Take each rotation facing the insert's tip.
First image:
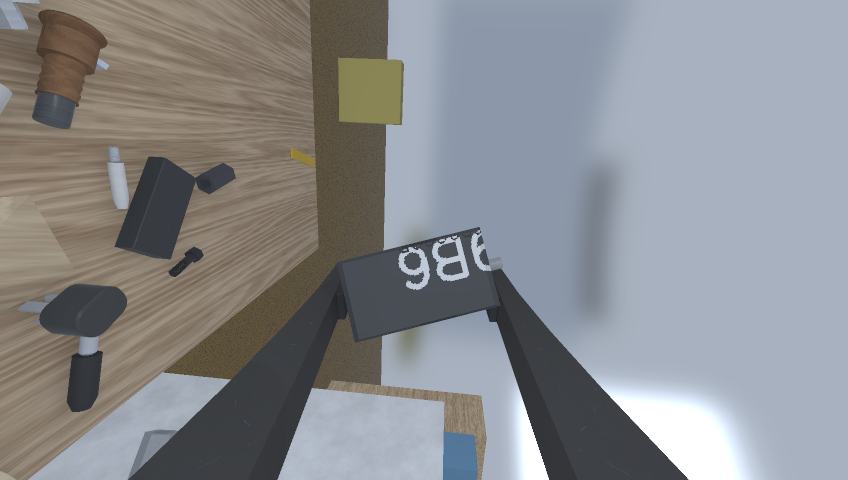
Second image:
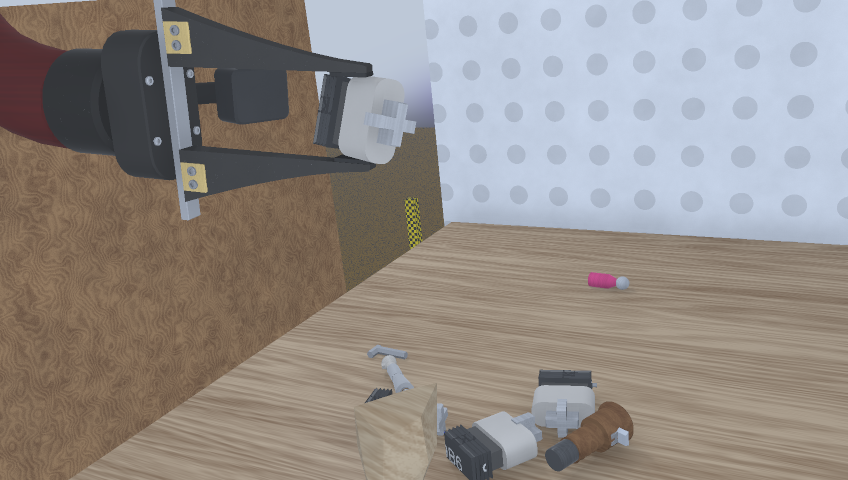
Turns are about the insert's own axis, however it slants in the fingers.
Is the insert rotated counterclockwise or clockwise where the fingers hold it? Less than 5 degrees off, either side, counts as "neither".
clockwise
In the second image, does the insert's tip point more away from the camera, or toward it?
toward
